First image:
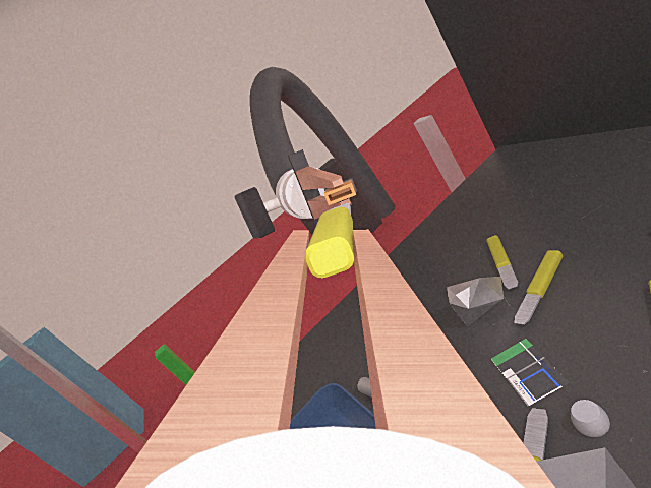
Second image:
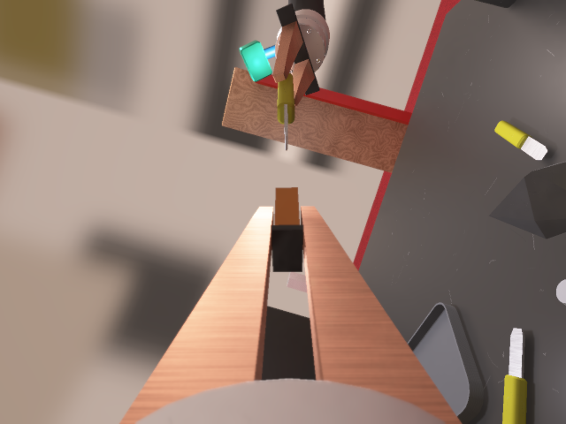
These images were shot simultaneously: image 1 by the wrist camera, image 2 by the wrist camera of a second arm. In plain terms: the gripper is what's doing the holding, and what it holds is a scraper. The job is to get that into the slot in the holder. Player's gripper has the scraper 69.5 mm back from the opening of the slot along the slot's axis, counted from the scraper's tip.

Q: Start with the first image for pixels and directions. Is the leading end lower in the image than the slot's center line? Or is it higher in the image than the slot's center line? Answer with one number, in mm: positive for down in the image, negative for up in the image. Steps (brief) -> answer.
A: Leading end at (338, 207), slot at (340, 194)
Gap along the axis ≈ 69.5 mm
Pushed straight in, it lands at (340, 194)
Its miss has a component of 0.3 px up in the image
Scale that way ≈ 1.17 px/mm
Offset = 0.3 / 1.17 = 0.3 mm
So: -0.3
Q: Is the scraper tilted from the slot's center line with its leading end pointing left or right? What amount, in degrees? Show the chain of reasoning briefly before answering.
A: Leading end at (338, 207)
50 mm back along its center line: (335, 221)
If it were straight, that would be at (336, 221)
The difference has a component of 0.2 px left
At about 1.8 px/mm, that's 0.2 / 1.8 = 0.1 mm
Its rear end leans asin(0.1 / 50) = 0° that way
So: 0 degrees
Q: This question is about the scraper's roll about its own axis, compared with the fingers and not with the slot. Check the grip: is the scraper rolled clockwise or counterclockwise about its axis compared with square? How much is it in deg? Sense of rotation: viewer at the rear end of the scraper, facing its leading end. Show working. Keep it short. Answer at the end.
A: Across its leading end, its midline runs from (331, 210) to (346, 204)
Square in the fingers, that would run from (330, 207) to (346, 207)
So it's rolled about 21° counterclockwise
So: 21 degrees counterclockwise
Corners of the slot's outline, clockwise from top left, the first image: (327, 195), (349, 186), (352, 193), (330, 201)
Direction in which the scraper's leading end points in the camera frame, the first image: [0.06, -0.26, 0.96]
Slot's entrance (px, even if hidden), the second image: (286, 207)
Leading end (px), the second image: (286, 143)
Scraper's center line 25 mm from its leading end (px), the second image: (286, 126)
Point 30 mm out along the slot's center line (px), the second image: (286, 174)
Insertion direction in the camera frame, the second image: [0.00, 0.65, -0.76]
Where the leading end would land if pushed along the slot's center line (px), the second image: (286, 208)
